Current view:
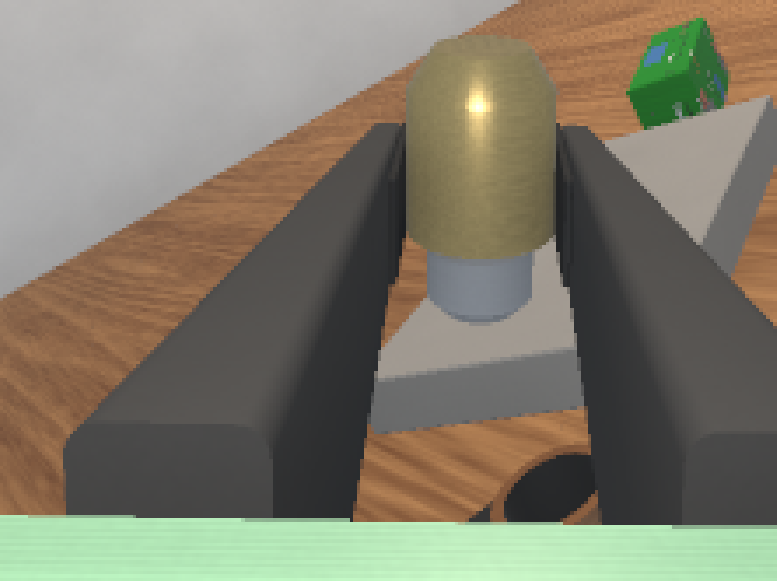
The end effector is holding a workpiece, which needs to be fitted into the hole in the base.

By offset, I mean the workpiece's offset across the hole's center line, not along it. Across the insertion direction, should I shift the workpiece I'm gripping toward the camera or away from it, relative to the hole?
I should shift it toward the camera.
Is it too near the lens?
No
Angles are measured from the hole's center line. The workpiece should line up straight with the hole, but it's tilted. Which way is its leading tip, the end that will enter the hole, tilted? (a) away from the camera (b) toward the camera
a
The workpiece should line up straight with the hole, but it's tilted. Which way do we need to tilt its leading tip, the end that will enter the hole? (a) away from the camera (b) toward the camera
b
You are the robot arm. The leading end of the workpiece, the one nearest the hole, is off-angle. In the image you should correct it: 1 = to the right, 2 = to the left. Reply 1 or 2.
1
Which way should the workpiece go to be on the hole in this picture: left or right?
left
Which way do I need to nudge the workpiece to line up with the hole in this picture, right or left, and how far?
Left, 2 mm
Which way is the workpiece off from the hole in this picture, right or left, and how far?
Right, 2 mm
